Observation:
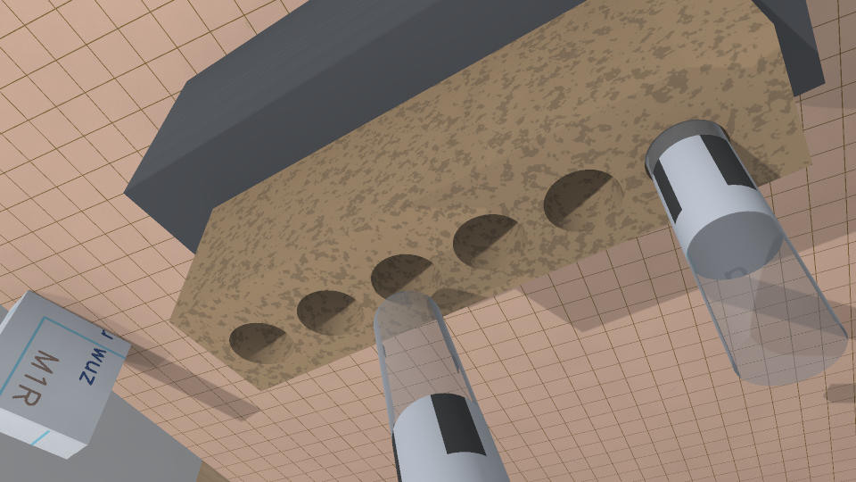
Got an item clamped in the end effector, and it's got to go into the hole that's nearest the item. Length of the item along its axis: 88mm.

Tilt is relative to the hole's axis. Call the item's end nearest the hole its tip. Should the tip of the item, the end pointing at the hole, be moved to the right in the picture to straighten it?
Yes
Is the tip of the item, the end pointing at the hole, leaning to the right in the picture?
No
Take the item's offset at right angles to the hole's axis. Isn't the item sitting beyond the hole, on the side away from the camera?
Yes
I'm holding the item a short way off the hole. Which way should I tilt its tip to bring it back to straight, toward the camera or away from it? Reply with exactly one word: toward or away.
toward
